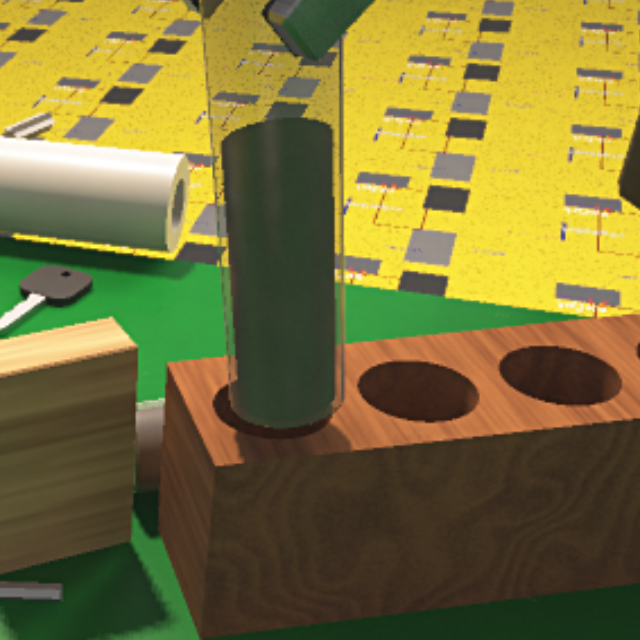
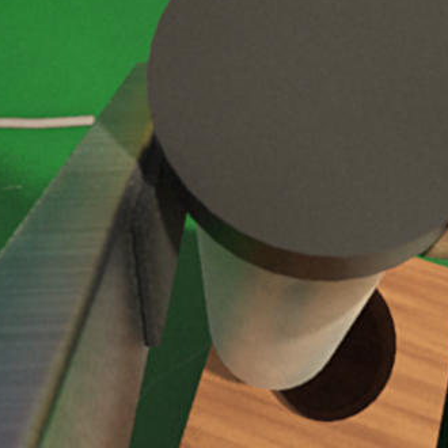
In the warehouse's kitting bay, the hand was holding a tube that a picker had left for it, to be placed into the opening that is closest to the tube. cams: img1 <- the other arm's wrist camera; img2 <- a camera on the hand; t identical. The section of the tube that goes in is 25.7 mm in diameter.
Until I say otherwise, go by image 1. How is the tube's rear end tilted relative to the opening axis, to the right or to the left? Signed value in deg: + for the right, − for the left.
-9
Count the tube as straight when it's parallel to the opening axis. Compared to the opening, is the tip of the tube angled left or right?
Right.
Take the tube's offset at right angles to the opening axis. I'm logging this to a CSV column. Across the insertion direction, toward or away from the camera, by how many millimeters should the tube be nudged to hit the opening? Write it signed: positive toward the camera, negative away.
-10.0
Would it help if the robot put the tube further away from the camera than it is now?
Yes
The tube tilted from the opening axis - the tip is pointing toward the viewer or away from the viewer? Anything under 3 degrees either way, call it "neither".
neither
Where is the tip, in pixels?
(287, 400)
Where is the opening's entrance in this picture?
(272, 406)
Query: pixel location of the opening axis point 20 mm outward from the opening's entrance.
(282, 331)
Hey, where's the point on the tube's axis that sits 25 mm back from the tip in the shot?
(282, 301)
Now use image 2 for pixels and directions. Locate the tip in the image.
(274, 315)
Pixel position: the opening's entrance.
(325, 338)
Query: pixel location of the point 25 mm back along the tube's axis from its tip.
(281, 286)
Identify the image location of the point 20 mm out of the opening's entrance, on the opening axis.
(325, 334)
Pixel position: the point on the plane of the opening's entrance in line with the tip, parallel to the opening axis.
(276, 317)
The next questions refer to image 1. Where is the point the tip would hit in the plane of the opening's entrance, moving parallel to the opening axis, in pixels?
(283, 430)
